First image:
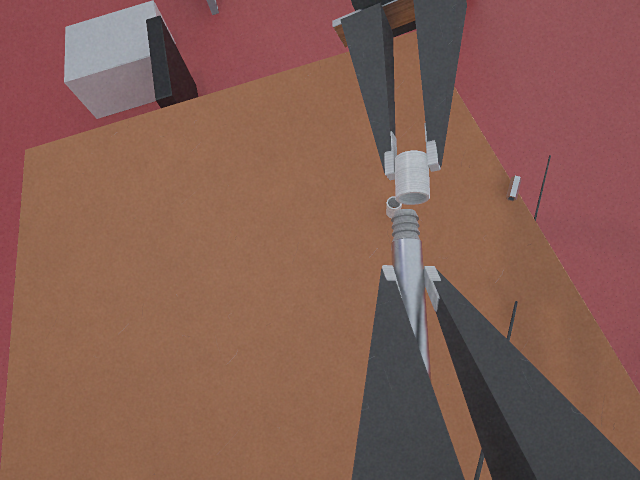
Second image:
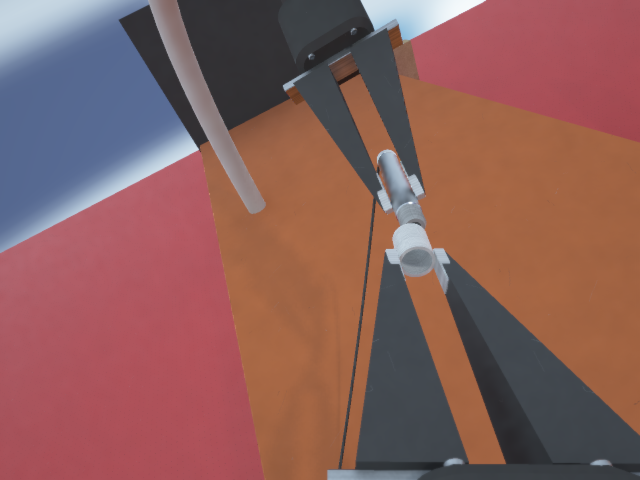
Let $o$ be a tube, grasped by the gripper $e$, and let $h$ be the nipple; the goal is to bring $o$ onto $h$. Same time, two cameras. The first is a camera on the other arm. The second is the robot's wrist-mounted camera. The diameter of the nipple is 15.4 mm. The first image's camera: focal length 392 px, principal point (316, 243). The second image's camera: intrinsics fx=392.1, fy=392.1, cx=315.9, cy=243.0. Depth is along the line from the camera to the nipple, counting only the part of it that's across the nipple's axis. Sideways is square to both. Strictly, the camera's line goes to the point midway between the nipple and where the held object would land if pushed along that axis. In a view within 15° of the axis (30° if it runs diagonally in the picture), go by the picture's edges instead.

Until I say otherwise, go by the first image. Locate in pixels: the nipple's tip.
(404, 212)
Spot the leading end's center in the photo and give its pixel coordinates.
(412, 198)
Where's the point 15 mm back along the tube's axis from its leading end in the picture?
(411, 174)
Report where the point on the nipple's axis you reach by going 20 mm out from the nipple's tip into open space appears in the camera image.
(402, 180)
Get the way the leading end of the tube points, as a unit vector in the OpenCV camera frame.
[-0.04, 0.96, -0.29]
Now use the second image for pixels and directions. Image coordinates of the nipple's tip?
(414, 227)
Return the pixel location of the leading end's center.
(409, 237)
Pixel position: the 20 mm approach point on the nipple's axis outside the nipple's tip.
(421, 245)
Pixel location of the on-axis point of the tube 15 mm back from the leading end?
(413, 251)
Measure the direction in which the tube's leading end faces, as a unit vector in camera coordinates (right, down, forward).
[0.05, -0.51, 0.86]
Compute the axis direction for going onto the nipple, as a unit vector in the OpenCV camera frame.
[0.02, -0.51, 0.86]
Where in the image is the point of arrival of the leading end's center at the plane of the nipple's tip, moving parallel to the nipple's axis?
(406, 230)
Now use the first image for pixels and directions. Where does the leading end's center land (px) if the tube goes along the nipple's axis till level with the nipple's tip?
(413, 212)
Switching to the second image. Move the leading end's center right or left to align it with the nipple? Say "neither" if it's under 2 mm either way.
right
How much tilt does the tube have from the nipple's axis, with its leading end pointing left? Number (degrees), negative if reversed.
-2
